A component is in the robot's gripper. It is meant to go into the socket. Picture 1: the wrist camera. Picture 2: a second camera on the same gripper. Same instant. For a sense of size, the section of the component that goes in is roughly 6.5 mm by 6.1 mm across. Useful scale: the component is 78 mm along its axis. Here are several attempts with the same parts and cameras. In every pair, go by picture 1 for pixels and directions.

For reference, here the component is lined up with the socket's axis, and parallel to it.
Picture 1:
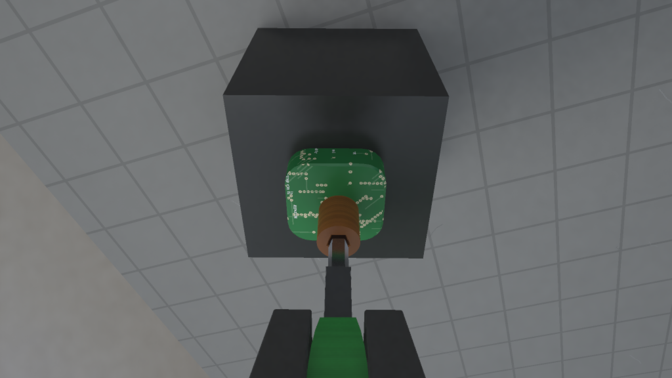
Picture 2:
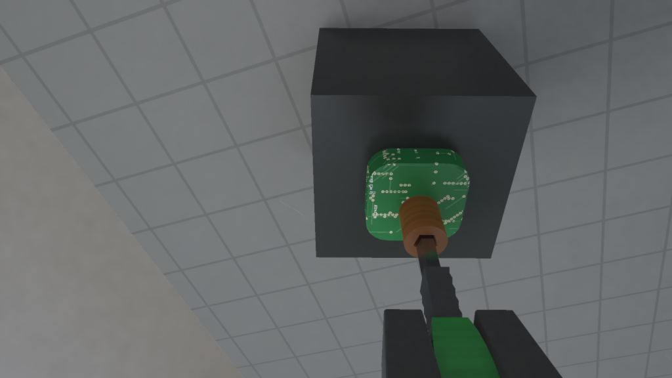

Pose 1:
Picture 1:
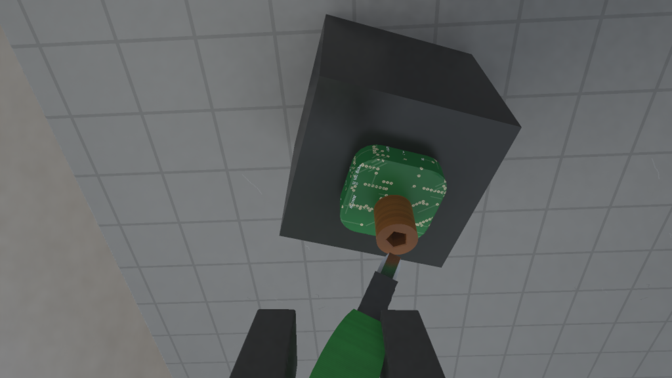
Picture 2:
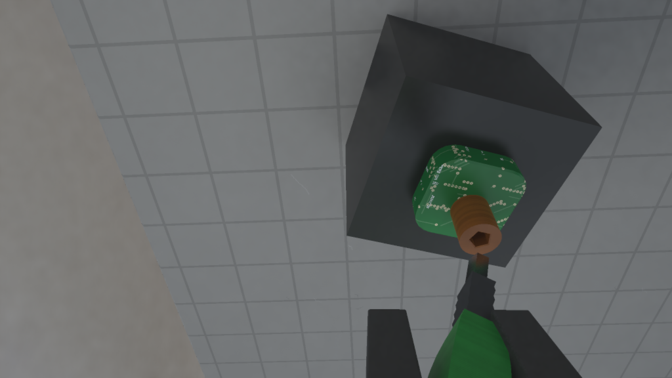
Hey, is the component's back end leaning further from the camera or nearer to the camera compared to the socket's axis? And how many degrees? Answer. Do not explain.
Nearer, 12.7 degrees
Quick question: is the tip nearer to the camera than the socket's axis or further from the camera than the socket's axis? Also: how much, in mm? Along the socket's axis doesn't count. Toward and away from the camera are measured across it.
Further, 0.7 mm
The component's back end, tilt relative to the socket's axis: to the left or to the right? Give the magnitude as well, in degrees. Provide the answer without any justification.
Left, 17.5 degrees
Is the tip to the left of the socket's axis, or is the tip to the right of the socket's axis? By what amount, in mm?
Left, 2.5 mm
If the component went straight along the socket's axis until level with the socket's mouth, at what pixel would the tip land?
(390, 242)
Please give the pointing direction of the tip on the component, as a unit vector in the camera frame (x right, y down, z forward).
[0.34, -0.42, 0.84]

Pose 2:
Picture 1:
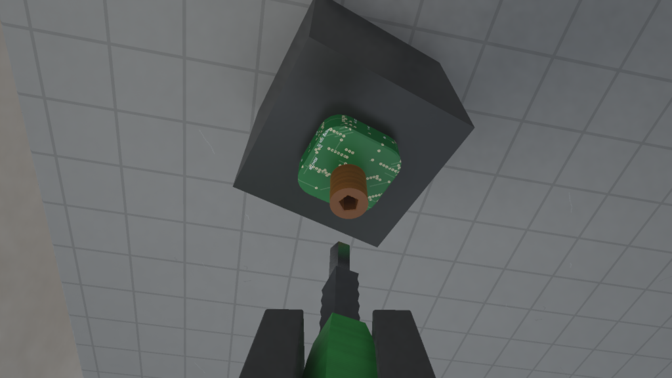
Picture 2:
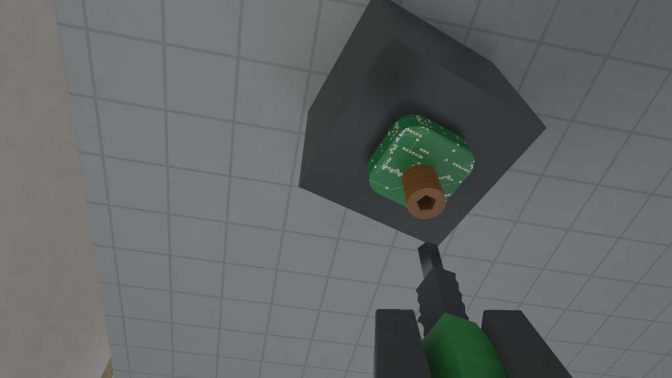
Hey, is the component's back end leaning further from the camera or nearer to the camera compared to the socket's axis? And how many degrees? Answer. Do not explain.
Nearer, 2.6 degrees
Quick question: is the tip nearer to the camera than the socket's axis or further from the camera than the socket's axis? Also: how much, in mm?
Further, 1.1 mm
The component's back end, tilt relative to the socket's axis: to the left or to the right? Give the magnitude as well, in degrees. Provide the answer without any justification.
Left, 1.1 degrees
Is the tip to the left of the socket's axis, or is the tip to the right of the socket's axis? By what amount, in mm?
Left, 3.2 mm
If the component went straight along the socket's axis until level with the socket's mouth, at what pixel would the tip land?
(340, 206)
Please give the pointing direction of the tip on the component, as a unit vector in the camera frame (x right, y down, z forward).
[0.02, -0.54, 0.84]

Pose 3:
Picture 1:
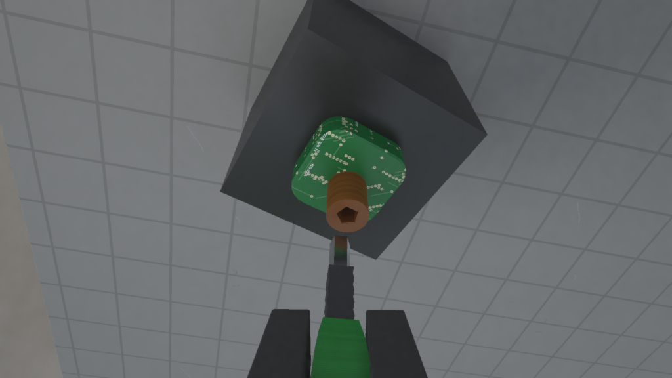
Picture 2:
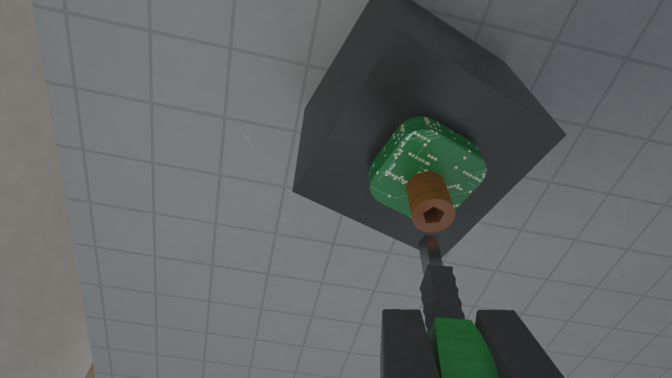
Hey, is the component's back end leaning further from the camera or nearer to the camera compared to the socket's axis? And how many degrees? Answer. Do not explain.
Further, 2.4 degrees
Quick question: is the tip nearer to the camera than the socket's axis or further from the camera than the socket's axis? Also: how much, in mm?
Further, 4.1 mm
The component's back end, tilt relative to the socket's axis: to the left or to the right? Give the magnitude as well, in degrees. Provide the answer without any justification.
Left, 0.8 degrees
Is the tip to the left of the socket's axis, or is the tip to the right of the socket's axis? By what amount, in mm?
Left, 2.5 mm
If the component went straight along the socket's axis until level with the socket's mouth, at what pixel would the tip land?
(340, 225)
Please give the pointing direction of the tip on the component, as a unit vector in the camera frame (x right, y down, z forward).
[0.02, -0.62, 0.79]

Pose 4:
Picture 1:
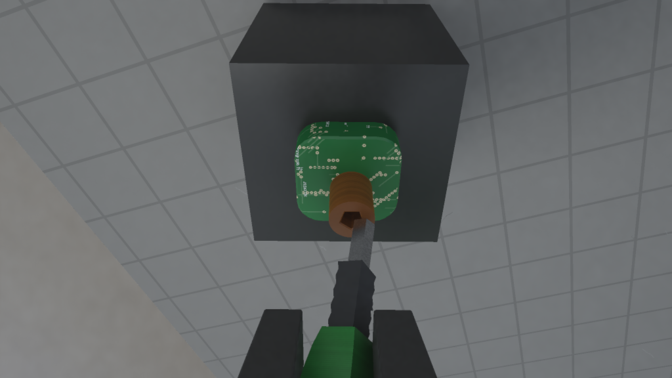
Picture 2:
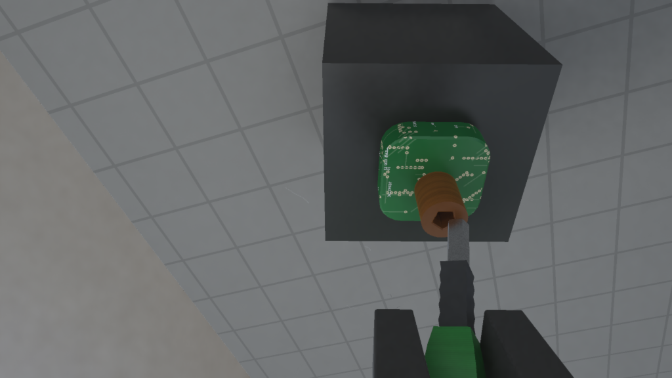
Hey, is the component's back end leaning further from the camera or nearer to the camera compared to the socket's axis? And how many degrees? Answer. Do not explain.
Further, 19.3 degrees
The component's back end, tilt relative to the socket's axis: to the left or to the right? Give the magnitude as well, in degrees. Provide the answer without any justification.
Left, 9.7 degrees
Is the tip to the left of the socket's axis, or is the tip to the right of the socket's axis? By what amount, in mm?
Right, 3.6 mm
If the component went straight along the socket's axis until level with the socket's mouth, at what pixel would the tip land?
(363, 219)
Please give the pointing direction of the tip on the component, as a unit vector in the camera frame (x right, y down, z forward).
[0.15, -0.81, 0.56]
